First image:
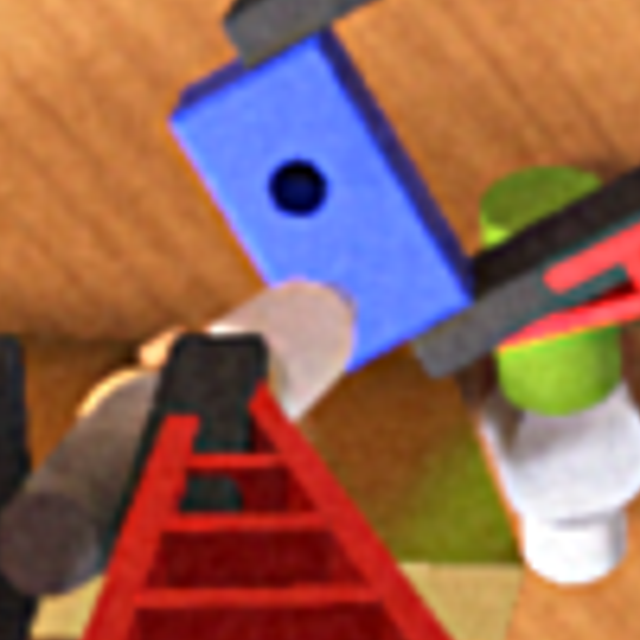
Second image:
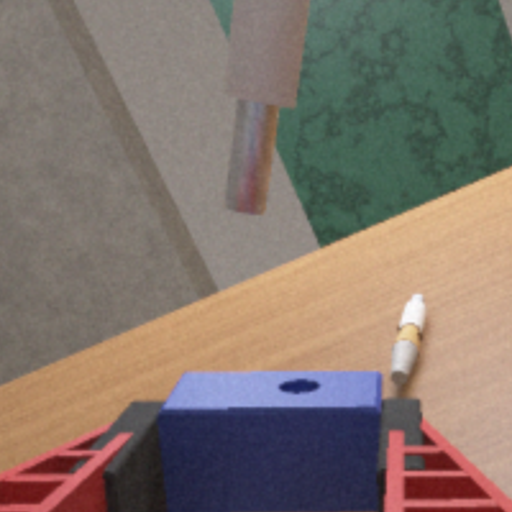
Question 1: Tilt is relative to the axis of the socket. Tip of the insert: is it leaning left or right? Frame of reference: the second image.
Left.
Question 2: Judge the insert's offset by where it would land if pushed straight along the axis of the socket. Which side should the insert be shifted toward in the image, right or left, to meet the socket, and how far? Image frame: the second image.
Right, 7.1 mm
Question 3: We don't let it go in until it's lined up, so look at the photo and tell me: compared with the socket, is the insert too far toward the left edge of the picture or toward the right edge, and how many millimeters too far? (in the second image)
Toward the left edge, 7.1 mm
